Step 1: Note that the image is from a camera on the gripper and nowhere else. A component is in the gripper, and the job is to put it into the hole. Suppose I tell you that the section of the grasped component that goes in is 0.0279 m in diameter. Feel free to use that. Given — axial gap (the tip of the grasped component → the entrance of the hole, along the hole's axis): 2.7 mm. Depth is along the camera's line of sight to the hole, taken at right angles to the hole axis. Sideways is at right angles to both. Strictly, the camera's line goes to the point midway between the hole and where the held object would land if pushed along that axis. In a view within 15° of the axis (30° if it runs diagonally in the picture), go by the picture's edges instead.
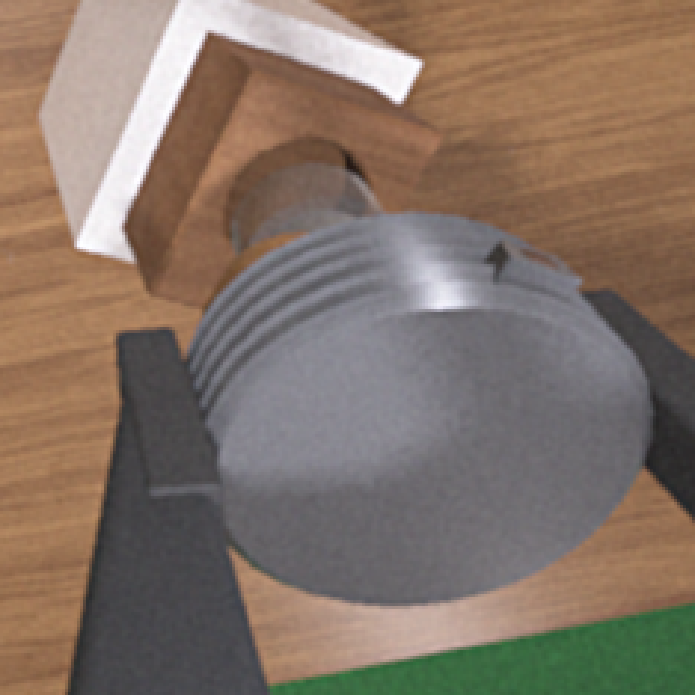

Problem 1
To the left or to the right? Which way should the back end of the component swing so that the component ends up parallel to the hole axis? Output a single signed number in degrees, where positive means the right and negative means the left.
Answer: 8
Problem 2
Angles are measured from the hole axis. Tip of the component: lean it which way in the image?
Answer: Left
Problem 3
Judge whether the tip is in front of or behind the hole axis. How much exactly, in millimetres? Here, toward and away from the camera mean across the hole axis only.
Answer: 2 mm behind
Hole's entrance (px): [297, 208]
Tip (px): [302, 224]
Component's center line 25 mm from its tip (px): [338, 299]
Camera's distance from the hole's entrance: 18.4 cm
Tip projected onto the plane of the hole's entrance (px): [296, 218]
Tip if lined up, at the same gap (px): [303, 214]
